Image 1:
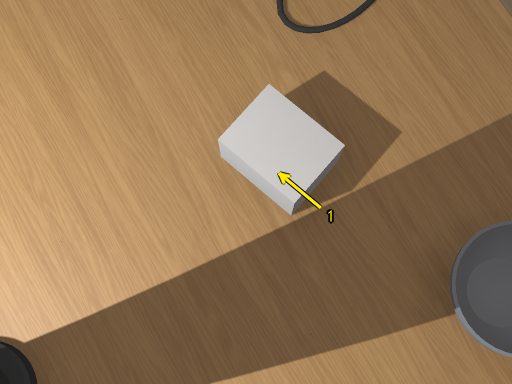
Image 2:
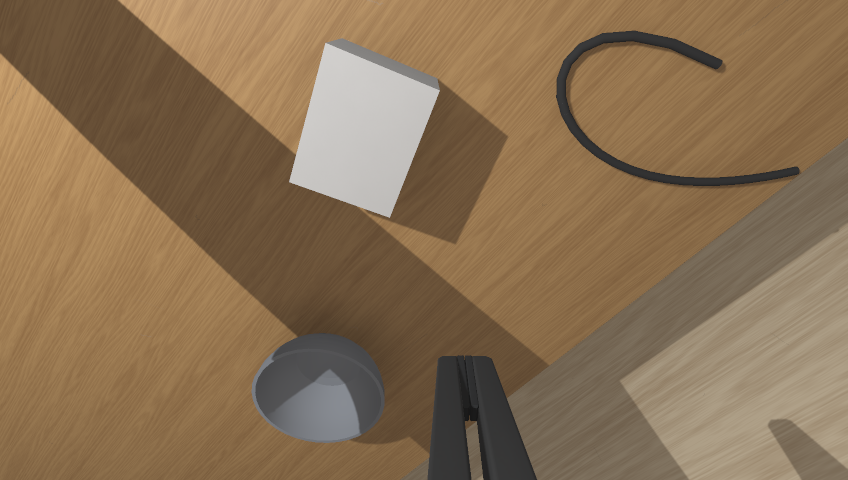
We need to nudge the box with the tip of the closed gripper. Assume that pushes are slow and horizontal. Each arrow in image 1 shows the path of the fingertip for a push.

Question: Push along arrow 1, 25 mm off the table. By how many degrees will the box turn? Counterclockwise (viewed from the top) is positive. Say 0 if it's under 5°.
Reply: -12
